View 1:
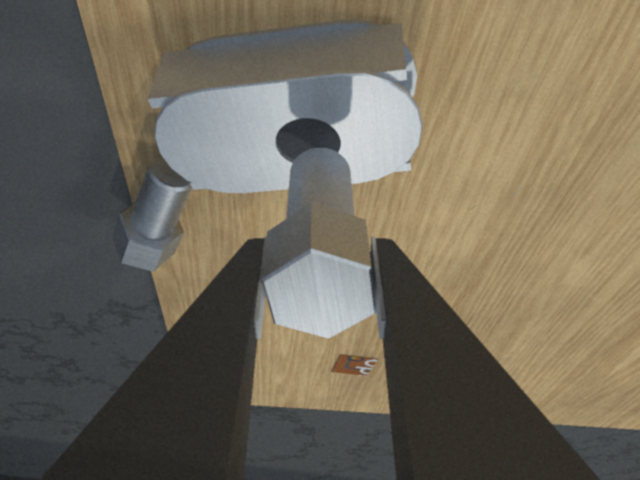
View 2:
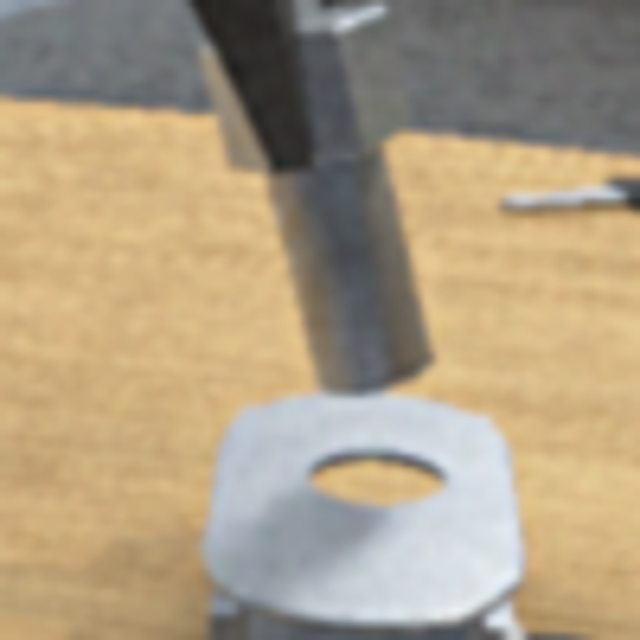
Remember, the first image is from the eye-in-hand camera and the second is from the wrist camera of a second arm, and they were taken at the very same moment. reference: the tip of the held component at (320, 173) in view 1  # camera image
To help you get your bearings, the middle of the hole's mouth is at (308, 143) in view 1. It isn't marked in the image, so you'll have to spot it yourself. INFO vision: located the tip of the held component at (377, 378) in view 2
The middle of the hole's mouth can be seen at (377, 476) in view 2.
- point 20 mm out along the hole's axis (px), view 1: (304, 199)
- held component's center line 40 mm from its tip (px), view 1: (320, 276)
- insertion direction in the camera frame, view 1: [0.03, -0.80, 0.60]
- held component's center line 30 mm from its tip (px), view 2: (322, 152)
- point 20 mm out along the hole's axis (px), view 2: (383, 328)
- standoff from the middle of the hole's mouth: 12.0 mm
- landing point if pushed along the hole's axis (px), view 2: (373, 465)
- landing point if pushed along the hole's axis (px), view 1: (321, 140)
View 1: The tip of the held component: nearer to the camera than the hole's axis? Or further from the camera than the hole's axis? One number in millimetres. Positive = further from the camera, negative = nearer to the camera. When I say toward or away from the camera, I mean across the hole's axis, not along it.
-1.3
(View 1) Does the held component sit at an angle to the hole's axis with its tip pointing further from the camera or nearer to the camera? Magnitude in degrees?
further, 15°
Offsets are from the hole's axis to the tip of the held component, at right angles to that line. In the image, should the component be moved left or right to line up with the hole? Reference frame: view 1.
Left
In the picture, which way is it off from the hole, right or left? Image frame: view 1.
right
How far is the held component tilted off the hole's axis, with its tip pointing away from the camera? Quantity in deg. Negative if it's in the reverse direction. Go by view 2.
-4
